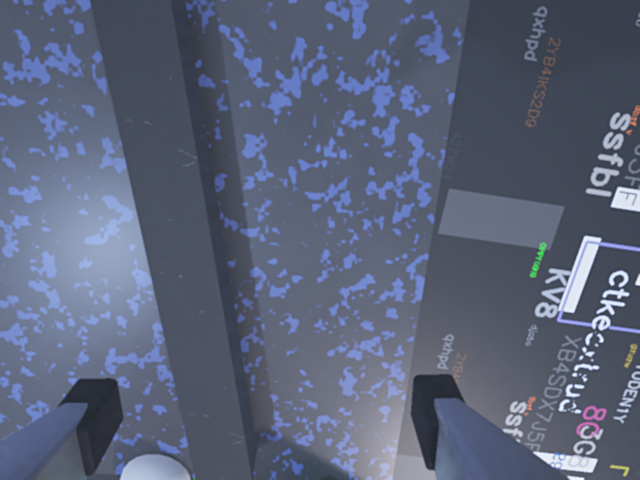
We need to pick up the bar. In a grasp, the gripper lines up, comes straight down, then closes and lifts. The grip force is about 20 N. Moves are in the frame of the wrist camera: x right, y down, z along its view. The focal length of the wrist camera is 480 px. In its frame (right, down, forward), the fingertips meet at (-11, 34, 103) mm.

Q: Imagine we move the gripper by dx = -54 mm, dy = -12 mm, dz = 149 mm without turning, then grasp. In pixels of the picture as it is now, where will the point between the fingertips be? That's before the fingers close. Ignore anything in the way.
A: (194, 281)

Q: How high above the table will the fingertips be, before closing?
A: 19 mm

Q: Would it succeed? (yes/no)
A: yes
